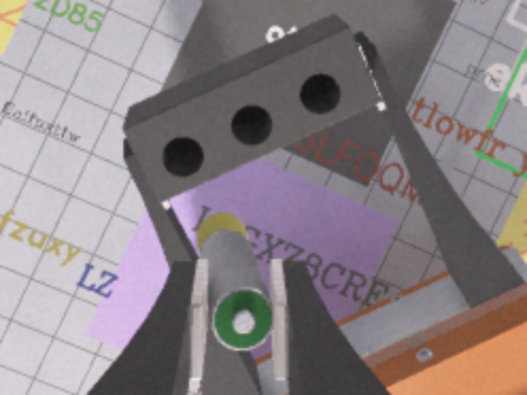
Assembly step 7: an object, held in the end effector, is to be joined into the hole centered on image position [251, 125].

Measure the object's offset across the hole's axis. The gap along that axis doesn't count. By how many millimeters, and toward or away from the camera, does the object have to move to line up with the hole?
5.2 mm toward the camera.

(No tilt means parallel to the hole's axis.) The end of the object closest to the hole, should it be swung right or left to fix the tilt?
It should be swung right.

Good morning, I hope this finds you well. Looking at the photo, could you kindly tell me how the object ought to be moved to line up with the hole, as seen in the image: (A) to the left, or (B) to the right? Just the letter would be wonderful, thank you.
B

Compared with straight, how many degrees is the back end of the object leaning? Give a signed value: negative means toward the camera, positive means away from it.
-3°

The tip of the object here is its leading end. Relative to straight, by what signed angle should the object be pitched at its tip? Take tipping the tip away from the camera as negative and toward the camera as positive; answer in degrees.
+3°

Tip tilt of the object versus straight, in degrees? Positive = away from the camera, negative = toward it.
+3°
